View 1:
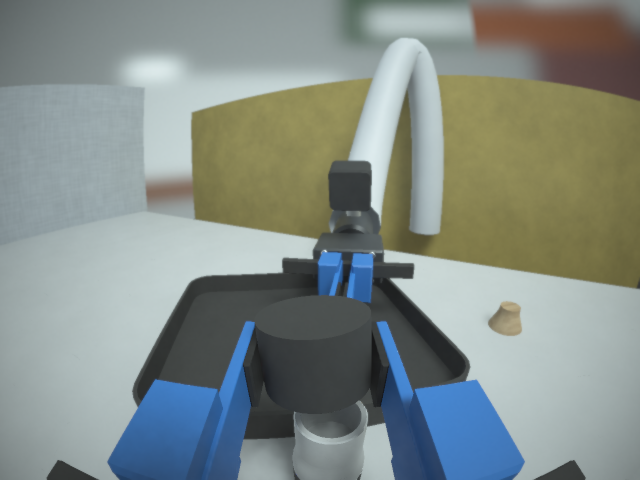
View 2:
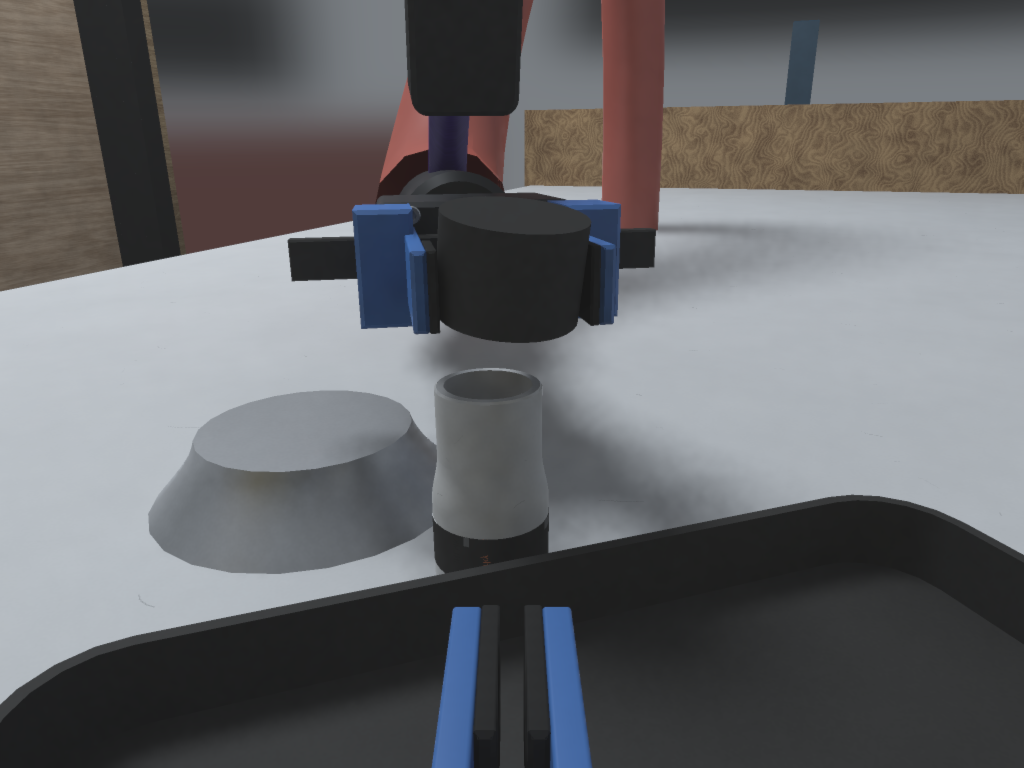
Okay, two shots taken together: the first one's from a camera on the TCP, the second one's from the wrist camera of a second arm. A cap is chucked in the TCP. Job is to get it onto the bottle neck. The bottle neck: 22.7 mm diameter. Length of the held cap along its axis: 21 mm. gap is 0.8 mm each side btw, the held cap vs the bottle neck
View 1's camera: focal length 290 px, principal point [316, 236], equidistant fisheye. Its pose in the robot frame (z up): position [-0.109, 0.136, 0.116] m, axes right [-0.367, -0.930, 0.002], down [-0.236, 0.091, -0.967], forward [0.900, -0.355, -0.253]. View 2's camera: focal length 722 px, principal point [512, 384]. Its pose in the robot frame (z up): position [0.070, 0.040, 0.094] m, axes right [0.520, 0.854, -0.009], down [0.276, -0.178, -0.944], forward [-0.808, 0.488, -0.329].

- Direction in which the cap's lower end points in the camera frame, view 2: [-0.09, 0.89, 0.44]
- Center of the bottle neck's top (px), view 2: [488, 384]
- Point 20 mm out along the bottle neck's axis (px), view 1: [333, 367]
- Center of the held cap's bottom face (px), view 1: [318, 380]
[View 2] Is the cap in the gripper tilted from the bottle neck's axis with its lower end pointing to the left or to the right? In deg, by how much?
Left, 5 degrees
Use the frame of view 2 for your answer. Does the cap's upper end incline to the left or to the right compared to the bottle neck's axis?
Right
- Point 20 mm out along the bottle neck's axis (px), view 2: [486, 289]
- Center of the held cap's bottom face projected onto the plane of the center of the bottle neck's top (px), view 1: [317, 414]
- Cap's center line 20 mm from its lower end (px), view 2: [515, 216]
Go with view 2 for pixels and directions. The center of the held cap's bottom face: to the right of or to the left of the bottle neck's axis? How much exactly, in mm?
Right, 4.0 mm
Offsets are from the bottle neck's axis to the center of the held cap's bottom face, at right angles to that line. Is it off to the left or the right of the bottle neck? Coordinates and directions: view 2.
right
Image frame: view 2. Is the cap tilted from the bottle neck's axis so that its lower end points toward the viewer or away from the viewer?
Away
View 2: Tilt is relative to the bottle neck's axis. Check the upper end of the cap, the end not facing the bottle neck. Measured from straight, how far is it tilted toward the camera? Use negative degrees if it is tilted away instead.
7°
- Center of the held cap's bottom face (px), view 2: [506, 314]
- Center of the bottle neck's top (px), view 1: [330, 414]
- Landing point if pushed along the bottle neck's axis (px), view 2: [507, 383]
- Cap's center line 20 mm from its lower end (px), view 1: [312, 315]
